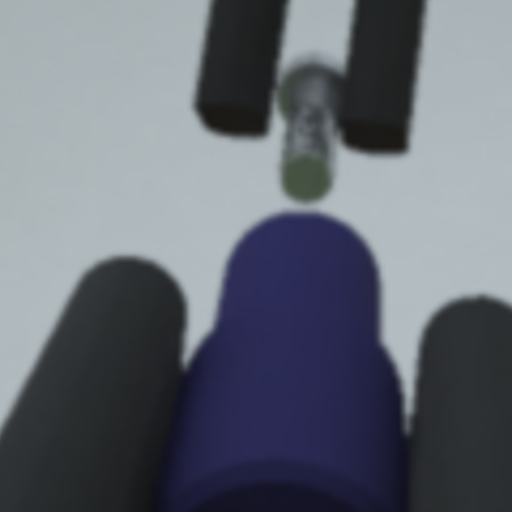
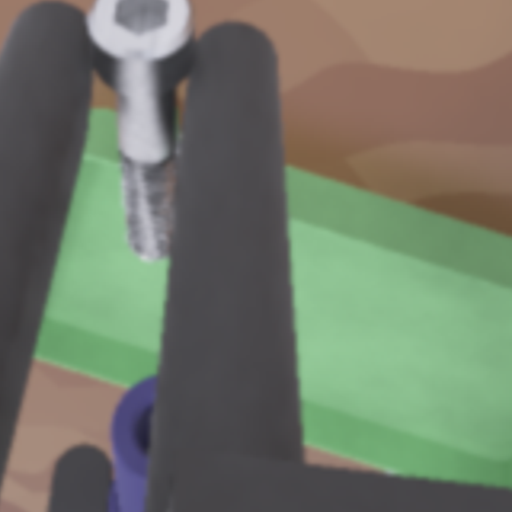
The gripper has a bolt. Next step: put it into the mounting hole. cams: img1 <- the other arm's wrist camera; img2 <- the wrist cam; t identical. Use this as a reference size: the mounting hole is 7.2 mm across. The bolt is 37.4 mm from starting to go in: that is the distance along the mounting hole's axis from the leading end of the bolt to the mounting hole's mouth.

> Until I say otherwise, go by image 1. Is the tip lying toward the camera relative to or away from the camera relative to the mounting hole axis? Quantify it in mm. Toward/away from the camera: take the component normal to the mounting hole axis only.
3 mm away

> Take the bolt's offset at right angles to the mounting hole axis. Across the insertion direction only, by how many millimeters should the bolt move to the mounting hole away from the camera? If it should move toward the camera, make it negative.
-3 mm
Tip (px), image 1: (306, 178)
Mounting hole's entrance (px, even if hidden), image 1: (302, 283)
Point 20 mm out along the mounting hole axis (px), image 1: (308, 204)
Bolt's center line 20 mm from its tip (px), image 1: (311, 123)
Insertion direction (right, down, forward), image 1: [0.00, 0.18, -0.98]
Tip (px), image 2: (154, 236)
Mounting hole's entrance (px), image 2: (165, 427)
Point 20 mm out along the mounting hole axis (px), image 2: (160, 347)
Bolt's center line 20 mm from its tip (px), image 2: (148, 123)
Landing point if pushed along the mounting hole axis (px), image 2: (164, 398)
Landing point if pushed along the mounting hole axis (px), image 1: (293, 320)
